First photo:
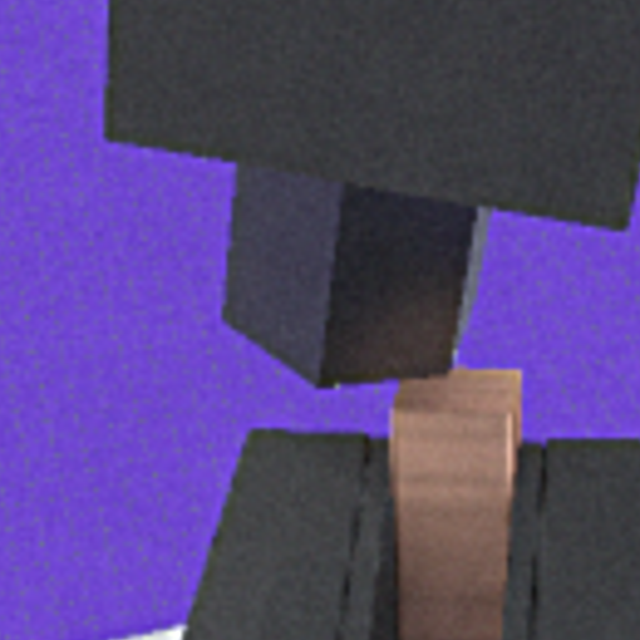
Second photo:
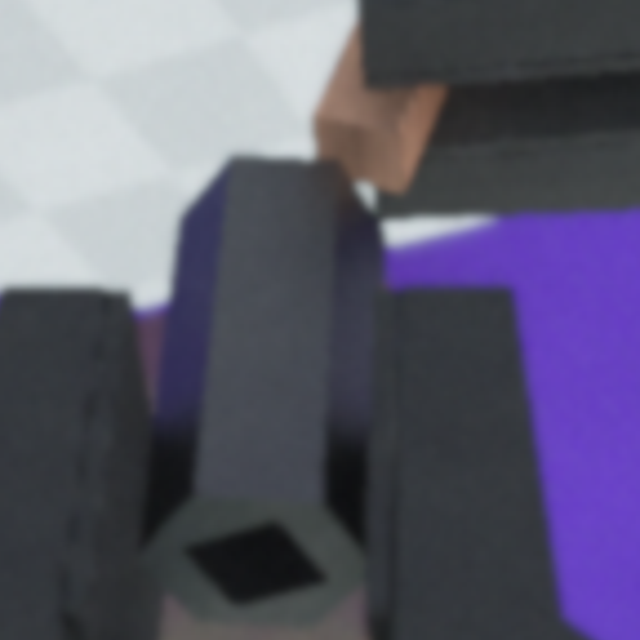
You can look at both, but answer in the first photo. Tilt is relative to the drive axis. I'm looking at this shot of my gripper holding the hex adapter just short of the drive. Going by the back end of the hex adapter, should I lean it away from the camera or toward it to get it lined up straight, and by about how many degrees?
Away from the camera, 19°
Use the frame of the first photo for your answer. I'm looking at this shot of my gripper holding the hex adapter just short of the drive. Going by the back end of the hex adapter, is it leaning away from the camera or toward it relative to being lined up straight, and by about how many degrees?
Toward the camera, 19°
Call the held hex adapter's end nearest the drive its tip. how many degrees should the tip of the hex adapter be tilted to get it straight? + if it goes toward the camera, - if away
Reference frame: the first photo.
+19°
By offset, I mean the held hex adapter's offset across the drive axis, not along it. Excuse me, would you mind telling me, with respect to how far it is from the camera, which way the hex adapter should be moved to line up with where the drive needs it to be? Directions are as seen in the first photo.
Nearer the camera
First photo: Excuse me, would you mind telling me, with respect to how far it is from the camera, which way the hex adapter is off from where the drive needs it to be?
Too far from the camera
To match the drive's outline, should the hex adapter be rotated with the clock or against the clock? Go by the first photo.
with
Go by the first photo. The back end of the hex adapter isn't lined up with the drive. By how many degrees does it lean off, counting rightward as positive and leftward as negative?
+8°
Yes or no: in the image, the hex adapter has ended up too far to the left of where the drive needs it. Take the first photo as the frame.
Yes
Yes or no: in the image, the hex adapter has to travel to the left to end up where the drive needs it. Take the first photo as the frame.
No
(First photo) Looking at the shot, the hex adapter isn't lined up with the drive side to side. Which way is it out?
Left
